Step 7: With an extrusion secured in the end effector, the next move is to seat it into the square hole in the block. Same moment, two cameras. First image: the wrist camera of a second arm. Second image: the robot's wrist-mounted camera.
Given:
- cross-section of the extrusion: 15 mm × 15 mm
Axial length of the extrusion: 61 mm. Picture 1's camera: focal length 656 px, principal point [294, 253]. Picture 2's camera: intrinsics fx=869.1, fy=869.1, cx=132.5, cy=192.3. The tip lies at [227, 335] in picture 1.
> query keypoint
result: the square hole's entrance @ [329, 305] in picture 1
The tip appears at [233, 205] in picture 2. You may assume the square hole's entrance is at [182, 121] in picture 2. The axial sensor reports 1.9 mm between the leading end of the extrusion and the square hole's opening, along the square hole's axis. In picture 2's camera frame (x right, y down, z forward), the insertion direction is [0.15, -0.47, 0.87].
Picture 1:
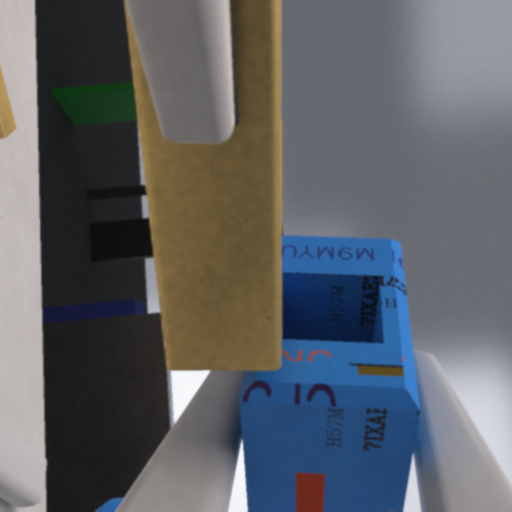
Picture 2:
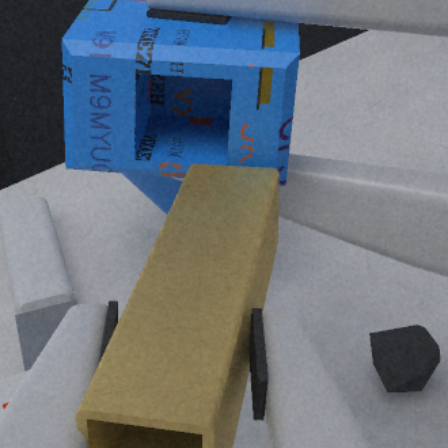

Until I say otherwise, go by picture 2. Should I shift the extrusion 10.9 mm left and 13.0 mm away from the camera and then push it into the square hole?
No. That move goes the wrong way. Swing the extrusion's rear end 6° right, pivoting on its tip. Roll it 4° clockwise, as seen from its rear end. Shift the extrusion 10.9 mm left and 13.0 mm toward the camera. Then guide it straight in.
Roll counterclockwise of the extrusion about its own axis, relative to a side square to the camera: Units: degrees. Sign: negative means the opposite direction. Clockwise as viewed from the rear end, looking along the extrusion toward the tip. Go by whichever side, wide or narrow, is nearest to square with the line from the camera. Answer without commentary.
17
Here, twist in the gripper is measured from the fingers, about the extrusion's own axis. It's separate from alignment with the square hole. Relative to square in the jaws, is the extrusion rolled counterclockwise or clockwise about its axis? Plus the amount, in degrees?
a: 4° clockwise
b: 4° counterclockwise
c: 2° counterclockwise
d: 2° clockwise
b
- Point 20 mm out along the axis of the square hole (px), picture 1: [334, 191]
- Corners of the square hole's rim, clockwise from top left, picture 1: [282, 272], [379, 275], [383, 343], [274, 338]
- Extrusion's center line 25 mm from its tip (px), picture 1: [218, 167]
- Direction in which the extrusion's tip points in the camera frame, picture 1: [-0.01, 0.87, 0.50]
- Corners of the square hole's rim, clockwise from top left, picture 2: [135, 73], [232, 79], [226, 166], [134, 159]
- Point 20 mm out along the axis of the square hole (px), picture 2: [168, 176]
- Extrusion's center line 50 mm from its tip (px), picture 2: [169, 402]
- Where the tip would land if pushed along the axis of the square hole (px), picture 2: [234, 200]
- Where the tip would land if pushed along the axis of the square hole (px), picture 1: [228, 345]
